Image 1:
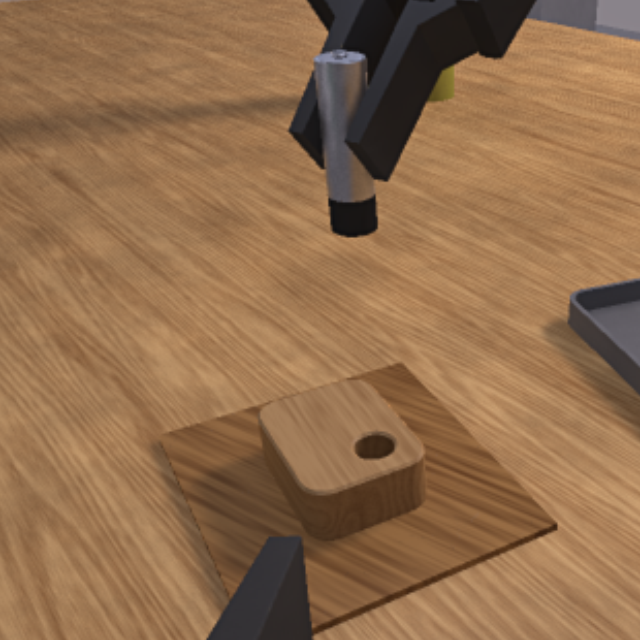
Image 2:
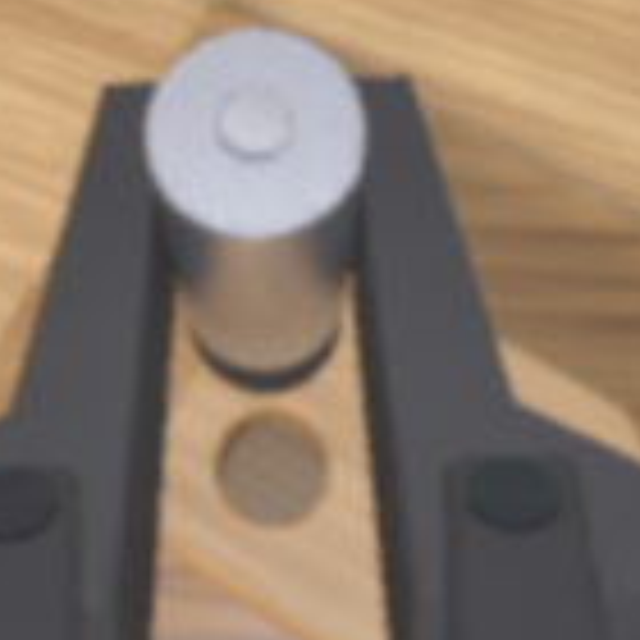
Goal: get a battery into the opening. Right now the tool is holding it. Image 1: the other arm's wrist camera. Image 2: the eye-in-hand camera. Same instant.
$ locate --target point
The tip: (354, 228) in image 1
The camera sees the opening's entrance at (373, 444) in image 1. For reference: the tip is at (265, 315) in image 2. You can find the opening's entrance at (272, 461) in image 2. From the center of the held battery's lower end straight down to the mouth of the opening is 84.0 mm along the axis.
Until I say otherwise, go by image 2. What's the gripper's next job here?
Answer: It's lined up and straight, so guide it straight in.
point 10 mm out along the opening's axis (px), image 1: (372, 422)
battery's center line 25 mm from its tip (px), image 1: (347, 147)
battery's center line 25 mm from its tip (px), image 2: (261, 238)
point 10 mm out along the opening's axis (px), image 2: (272, 449)
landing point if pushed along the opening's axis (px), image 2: (272, 461)
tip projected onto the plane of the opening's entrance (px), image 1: (373, 444)
